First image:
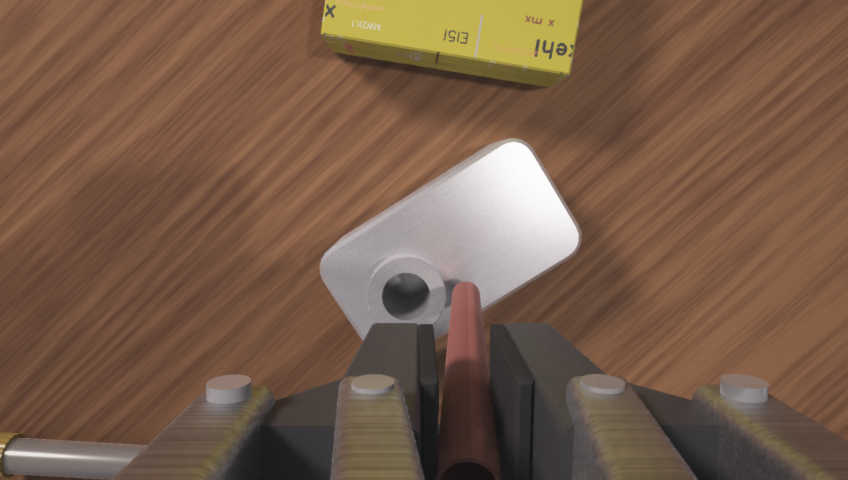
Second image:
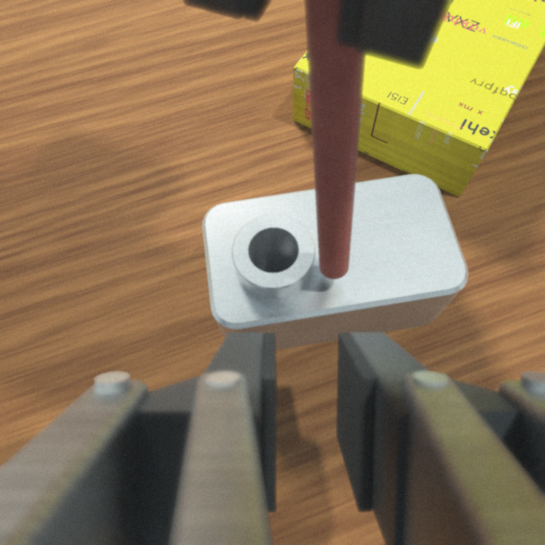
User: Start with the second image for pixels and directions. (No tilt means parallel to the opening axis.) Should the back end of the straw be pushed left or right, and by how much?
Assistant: Right, 4°

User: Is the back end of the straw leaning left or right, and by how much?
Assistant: Left, 4°

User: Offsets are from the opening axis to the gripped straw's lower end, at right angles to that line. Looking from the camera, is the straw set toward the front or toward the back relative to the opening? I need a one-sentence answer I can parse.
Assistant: It is set toward the front.

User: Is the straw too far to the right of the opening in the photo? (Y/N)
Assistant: Y

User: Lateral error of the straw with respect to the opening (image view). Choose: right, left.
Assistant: Right
